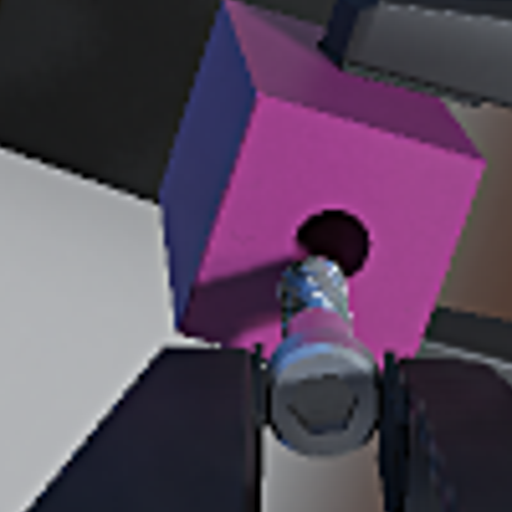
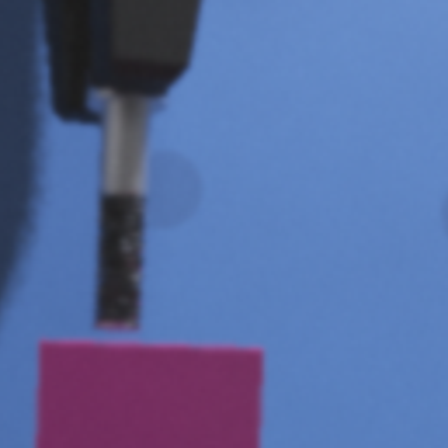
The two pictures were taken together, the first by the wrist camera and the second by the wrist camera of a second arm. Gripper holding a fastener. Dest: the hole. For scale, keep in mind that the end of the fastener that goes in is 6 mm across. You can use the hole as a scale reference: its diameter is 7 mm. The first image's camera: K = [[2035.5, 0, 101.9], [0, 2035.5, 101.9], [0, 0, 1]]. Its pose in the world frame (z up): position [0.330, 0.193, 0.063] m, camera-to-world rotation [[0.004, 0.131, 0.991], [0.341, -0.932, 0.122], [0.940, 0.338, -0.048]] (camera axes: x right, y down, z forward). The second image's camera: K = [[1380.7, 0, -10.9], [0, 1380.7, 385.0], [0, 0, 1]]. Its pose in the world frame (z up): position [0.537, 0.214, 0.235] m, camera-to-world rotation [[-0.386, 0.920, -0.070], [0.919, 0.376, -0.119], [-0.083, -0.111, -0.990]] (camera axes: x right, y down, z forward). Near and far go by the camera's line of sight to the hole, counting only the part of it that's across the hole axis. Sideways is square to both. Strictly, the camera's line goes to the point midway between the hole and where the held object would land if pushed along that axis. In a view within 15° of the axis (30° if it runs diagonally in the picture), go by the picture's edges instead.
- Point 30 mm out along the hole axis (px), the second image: [160, 79]

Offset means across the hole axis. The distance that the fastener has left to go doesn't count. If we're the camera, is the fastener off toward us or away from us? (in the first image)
away from us

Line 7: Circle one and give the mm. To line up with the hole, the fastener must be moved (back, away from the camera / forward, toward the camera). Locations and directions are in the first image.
Forward, toward the camera, 2.5 mm
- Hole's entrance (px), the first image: [331, 246]
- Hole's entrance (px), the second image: [149, 343]
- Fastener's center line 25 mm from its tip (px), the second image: [126, 114]
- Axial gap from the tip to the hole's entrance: 0.0016 m
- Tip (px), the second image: [116, 329]
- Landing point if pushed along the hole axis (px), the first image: [310, 281]
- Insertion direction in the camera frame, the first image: [-0.01, -0.24, 0.97]
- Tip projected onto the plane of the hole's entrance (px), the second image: [116, 342]

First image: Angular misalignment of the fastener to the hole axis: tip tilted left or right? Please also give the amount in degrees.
Right, 4°

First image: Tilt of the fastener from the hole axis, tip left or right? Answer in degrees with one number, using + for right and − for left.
+4
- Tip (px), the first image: [312, 287]

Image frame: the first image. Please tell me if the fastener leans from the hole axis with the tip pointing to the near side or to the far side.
Far side

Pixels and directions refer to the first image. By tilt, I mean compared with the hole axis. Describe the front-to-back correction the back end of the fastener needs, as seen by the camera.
Leaning away from the camera
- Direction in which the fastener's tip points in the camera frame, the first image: [0.07, -0.21, 0.98]

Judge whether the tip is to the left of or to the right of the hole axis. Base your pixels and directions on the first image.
Left

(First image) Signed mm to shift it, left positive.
-2.9 mm

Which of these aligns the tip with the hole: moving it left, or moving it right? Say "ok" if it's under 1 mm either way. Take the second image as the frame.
Right

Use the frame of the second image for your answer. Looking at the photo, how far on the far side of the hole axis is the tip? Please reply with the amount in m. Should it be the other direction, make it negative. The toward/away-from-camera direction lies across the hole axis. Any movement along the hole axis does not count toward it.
+0.0006

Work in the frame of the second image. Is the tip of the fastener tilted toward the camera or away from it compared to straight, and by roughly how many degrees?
Toward the camera, 5°

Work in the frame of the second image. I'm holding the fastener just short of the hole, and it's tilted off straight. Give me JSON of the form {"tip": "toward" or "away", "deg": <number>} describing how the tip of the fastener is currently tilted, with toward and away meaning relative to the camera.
{"tip": "toward", "deg": 5}
